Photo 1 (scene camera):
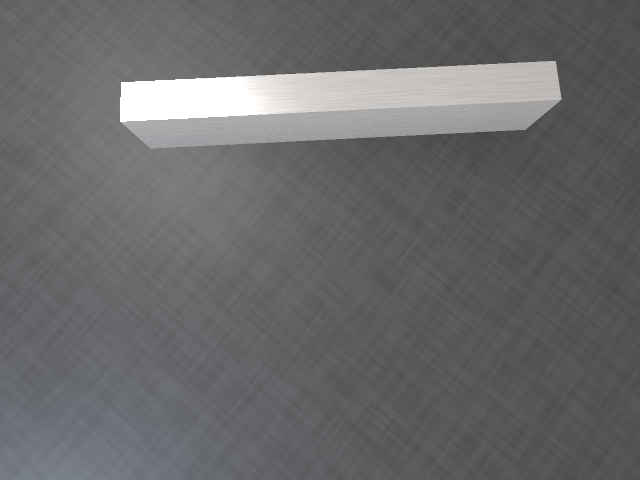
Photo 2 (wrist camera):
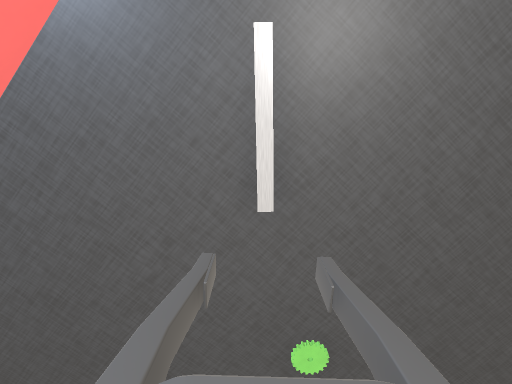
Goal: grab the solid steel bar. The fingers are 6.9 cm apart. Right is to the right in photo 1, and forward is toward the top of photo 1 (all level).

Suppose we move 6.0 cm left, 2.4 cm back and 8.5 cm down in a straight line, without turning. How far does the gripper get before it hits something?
All the way
